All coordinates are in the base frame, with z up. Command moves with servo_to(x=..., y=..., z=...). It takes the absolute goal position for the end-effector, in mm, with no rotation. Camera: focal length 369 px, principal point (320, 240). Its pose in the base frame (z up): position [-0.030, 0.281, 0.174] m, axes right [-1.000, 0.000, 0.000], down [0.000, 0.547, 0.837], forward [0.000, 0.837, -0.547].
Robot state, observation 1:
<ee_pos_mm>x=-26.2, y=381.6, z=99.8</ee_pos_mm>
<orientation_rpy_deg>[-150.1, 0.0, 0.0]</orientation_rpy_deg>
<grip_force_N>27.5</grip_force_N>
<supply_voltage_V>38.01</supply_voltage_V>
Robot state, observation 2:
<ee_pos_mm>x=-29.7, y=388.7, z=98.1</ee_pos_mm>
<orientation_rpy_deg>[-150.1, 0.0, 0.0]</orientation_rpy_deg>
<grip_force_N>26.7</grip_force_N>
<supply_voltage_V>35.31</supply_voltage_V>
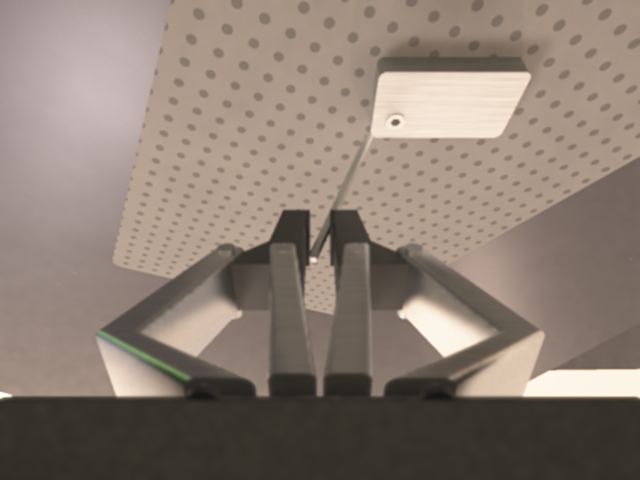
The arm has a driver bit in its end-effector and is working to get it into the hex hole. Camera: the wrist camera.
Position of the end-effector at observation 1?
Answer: x=-26.2, y=381.6, z=99.8

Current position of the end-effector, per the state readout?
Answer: x=-29.7, y=388.7, z=98.1

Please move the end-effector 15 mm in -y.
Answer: servo_to(x=-29.7, y=373.7, z=98.1)

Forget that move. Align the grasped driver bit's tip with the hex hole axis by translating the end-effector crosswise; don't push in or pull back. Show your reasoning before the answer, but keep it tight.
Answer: Now at x=-29.7, y=388.7, z=98.1
Move by x=-12.2, y=0.4, z=0.0
x: -29.7 - 12.2 = -41.9
y: 388.7 + 0.4 = 389.1
z: 98.1 + 0.0 = 98.1
Final answer: servo_to(x=-41.9, y=389.1, z=98.1)
